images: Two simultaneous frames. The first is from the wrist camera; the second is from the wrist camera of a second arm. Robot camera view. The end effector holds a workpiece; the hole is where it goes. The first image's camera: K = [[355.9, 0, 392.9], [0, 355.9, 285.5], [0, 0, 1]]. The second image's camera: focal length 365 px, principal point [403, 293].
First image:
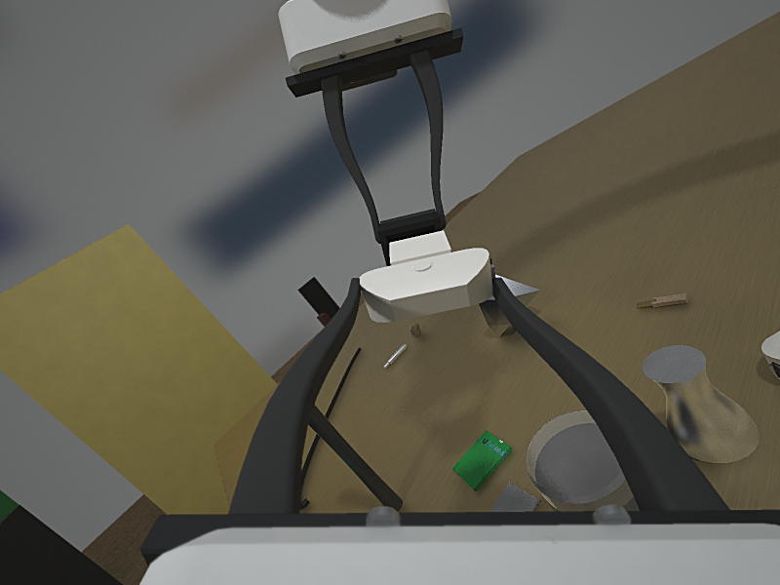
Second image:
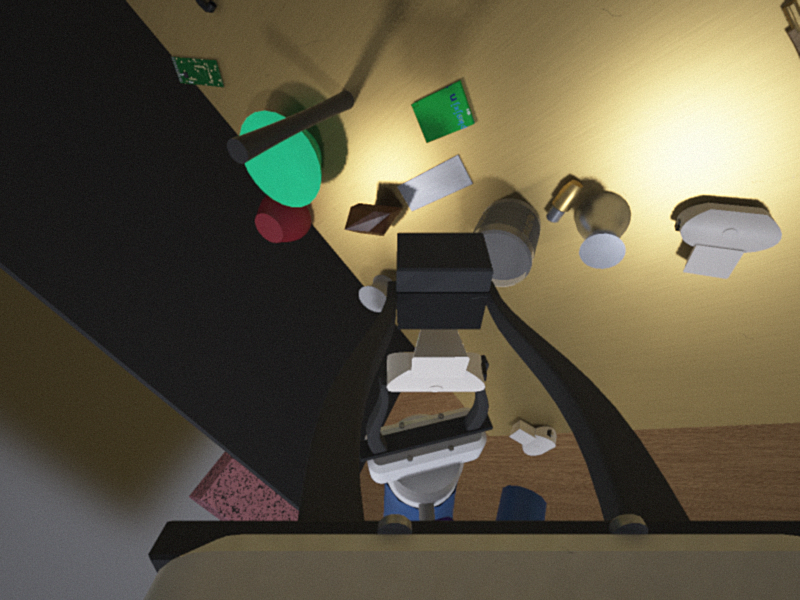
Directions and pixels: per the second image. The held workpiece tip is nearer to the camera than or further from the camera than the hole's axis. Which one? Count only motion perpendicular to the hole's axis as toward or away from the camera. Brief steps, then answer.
The second image: tip at [440, 342], hole at [437, 309]
The first image: tip at [419, 250], hole at [413, 245]
Let g be the gap along the axis, d the offset away from the second image's camera, and s the offset to the right in the second image
s ≈ 3.1 mm
In the second image it looks 16.9 mm out along the axis: 0.69 g - 0.73 d + 0.01 s = 16.9
In the first image it looks 3.2 mm out along the axis: 0.25 g + 0.95 d - 0.2 s = 3.2
Solving: g = 22.5 mm, d = -1.9 mm
Answer: nearer

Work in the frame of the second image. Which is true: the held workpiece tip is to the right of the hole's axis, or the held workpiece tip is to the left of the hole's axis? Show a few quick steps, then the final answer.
Tip at [440, 342], hole at [437, 309]
Gap along the axis ≈ 22.6 mm
Pushed straight in, it lands at [443, 312]
Its miss has a component of 6.7 px to the right
Scale that way ≈ 2.15 px/mm
Offset = 6.7 / 2.15 = 3.1 mm
Answer: right

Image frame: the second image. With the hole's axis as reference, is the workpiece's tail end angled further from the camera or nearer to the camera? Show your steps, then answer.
Tip at [440, 342]
50 mm back along its center line: [433, 381]
If it were straight, that would be at [434, 394]
The difference has a component of 11.6 px further from the camera
At about 1.44 px/mm, that's 11.6 / 1.44 = 8.1 mm
Its tail end leans asin(8.1 / 50) = 9° that way, so its tip points nearer to the camera
Answer: further

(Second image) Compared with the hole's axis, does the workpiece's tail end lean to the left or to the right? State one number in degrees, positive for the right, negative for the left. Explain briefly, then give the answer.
Tip at [440, 342]
50 mm back along its center line: [433, 381]
If it were straight, that would be at [434, 394]
The difference has a component of 2.3 px to the left
At about 1.64 px/mm, that's 2.3 / 1.64 = 1.4 mm
Its tail end leans asin(1.4 / 50) = 2° that way, so its tip points to the right
Answer: -2
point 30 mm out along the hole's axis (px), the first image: [415, 259]
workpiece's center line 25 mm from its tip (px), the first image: [423, 272]
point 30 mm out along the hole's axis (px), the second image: [433, 348]
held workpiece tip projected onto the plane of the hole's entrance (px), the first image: [417, 240]
